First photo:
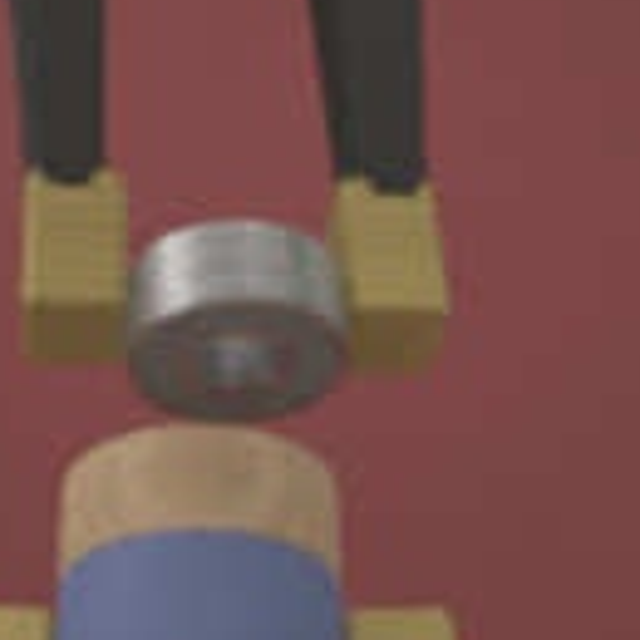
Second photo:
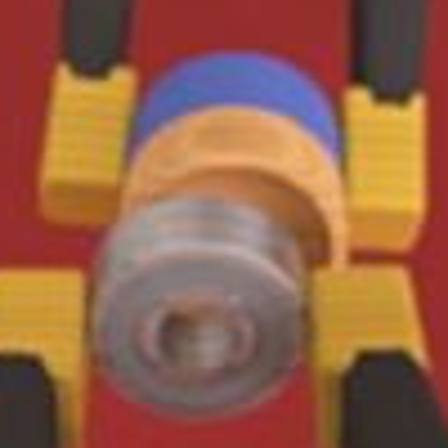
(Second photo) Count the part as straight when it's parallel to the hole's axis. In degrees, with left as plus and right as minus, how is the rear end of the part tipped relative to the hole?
-2°
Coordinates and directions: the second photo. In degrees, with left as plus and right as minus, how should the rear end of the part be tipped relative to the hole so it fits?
+2°
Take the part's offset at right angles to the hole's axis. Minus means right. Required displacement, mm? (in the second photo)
-3.3 mm
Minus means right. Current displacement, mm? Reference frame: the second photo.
3.3 mm
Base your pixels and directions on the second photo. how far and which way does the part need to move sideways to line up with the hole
3.3 mm right
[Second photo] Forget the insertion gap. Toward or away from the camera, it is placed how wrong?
Too much toward the camera
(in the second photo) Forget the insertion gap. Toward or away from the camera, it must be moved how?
Away from the camera
